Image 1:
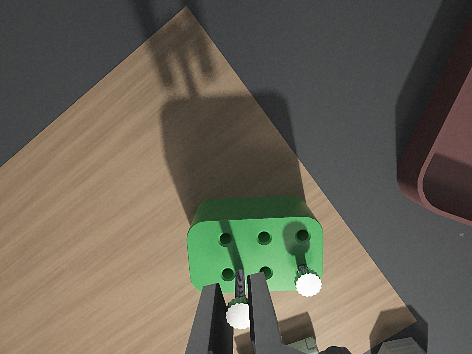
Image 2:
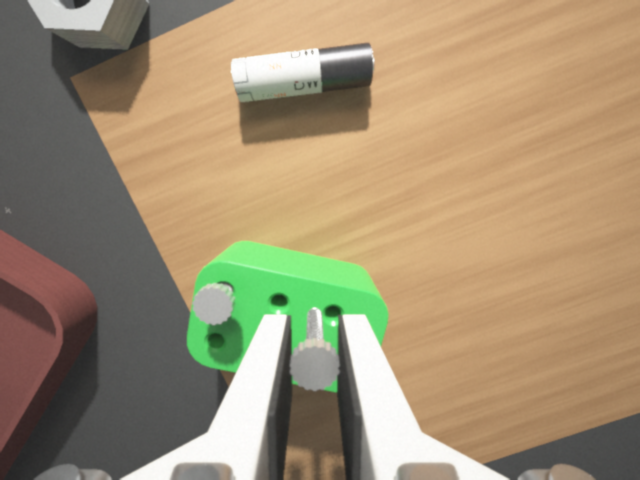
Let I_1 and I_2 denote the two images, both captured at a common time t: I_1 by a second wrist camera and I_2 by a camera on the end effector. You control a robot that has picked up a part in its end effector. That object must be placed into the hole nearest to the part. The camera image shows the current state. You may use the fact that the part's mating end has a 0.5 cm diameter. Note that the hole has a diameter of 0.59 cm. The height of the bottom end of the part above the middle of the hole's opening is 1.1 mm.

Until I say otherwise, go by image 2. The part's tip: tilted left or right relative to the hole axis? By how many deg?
0°
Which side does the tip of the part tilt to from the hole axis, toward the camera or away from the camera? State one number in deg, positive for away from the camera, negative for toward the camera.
0
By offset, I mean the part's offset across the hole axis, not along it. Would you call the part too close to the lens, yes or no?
Yes
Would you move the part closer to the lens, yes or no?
No
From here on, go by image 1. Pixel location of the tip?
(240, 273)
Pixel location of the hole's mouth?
(227, 274)
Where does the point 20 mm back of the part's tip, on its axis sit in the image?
(240, 297)
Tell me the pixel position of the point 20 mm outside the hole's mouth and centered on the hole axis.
(226, 298)
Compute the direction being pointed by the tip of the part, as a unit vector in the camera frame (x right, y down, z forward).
[0.01, -0.22, 0.98]
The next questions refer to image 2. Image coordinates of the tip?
(314, 314)
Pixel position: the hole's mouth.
(333, 314)
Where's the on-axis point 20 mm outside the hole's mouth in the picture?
(337, 343)
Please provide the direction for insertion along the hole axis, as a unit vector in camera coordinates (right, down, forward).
[0.00, -0.21, 0.98]
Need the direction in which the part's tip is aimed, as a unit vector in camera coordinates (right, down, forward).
[0.00, -0.21, 0.98]
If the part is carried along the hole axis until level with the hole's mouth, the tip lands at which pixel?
(314, 313)
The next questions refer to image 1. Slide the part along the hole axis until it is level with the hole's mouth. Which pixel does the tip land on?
(240, 272)
